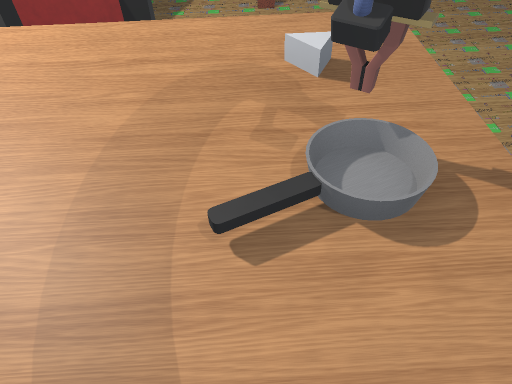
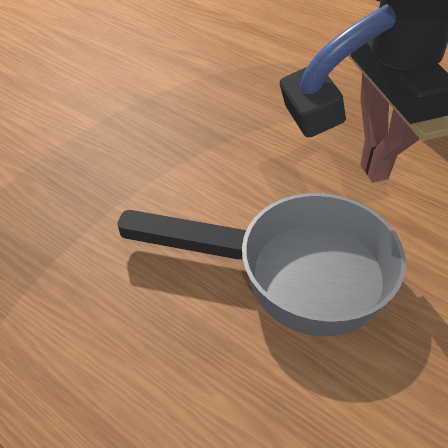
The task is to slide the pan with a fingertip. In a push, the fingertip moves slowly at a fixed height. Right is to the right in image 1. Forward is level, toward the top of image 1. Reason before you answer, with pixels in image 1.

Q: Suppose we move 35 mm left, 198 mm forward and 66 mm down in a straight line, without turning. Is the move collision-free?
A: Path of the gripper's tip: [362, 87] to [308, 60]
Height above the table: 73 mm to 7 mm
After 160 mm, a finger hits the triangular plastic block at [320, 49].
Answer: No
